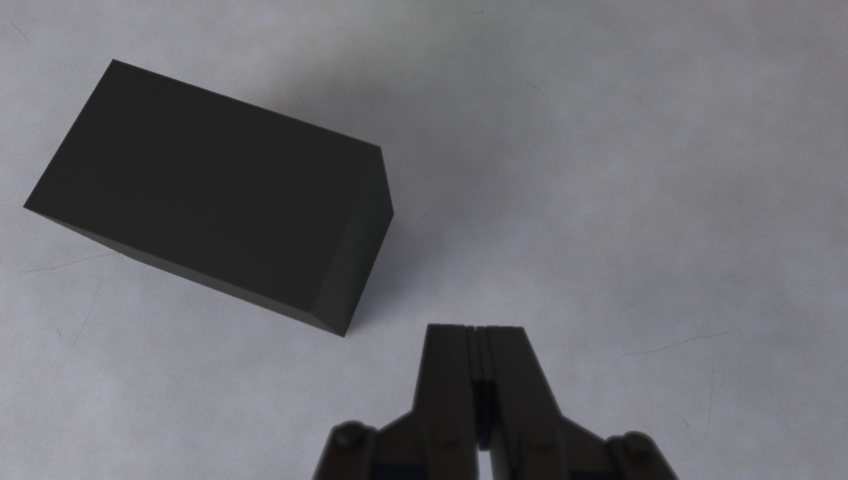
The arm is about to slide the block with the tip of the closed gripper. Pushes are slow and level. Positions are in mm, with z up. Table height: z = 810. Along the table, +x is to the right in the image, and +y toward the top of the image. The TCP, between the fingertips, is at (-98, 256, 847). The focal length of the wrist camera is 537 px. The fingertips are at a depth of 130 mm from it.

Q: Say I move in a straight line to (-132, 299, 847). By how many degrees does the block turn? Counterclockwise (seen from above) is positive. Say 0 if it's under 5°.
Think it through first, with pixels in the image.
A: The push goes from (473, 358) to (339, 193).
In the image, it goes mostly up.
The center of mass is at (239, 211). Projected to the push's height, it's at (223, 196).
The push's line passes right of the center of mass.
Pushing up, right of the center of mass, turns it counterclockwise.
Answer: 16

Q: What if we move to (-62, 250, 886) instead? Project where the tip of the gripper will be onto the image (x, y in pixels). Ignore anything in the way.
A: (712, 375)

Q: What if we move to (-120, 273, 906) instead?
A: (351, 206)
